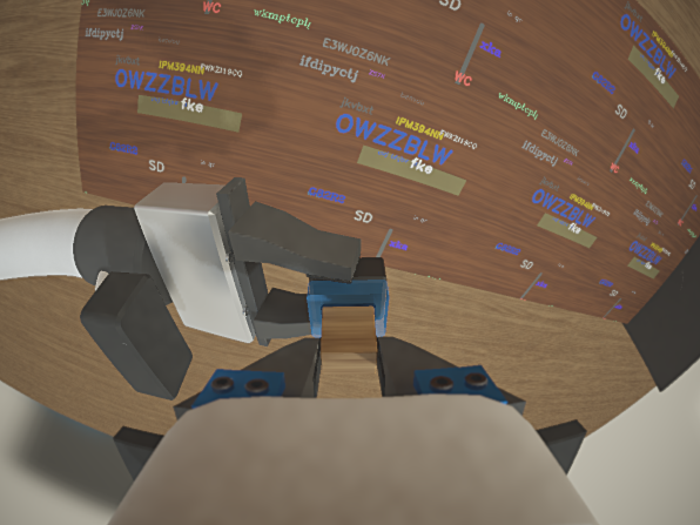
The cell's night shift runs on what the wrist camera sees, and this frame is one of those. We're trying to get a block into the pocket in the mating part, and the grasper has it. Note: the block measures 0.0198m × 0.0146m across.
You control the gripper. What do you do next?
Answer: It's lined up and straight, so slide it straight in.
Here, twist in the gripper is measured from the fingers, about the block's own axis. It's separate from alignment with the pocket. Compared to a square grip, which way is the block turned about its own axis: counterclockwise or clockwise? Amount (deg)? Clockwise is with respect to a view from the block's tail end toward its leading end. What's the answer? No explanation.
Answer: 0.0°
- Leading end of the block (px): (348, 318)
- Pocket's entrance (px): (348, 317)
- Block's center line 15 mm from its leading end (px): (348, 348)
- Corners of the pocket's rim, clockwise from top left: (320, 303), (375, 303), (374, 329), (323, 330)
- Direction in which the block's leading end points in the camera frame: [0.00, -0.61, 0.80]
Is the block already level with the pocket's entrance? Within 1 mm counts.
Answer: Yes
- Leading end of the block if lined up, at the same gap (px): (348, 318)
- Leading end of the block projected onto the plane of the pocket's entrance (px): (348, 317)
